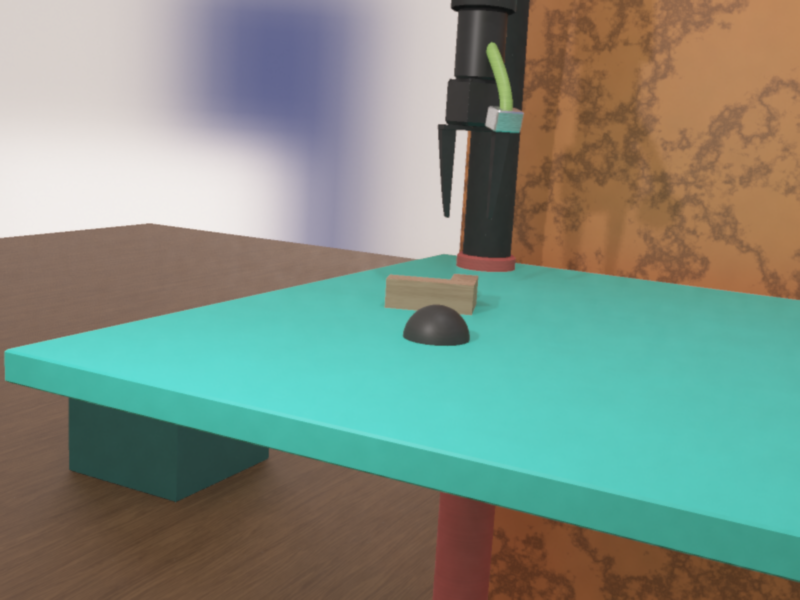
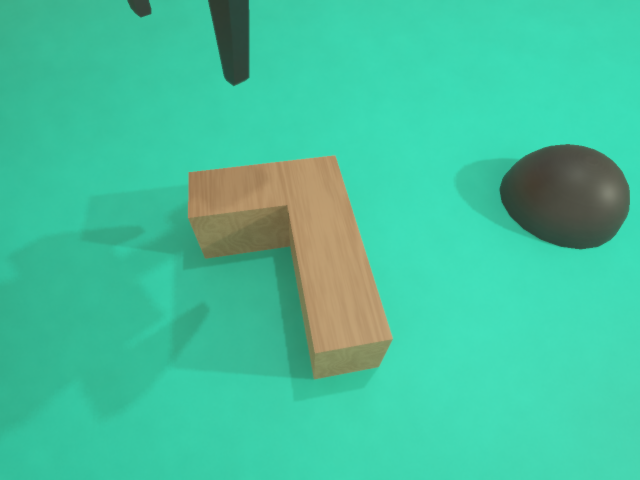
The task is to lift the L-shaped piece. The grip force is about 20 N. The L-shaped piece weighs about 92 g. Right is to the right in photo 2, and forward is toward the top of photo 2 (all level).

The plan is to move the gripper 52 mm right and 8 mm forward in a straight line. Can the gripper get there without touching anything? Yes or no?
Yes
